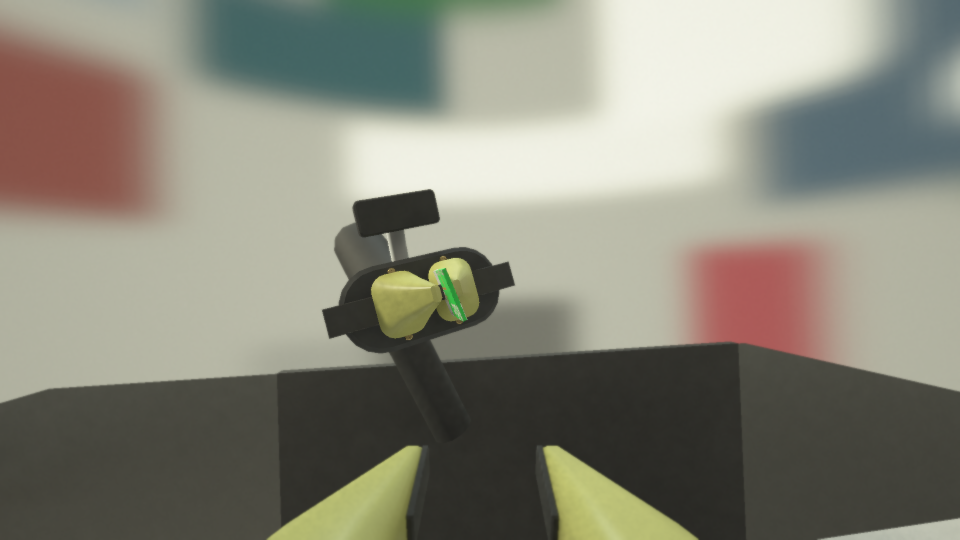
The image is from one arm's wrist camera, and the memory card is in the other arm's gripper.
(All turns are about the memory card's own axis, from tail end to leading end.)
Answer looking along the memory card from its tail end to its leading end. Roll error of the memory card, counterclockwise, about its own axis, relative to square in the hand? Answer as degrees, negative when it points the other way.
-9

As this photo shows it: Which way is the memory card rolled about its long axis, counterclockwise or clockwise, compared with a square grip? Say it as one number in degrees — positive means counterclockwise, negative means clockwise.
9
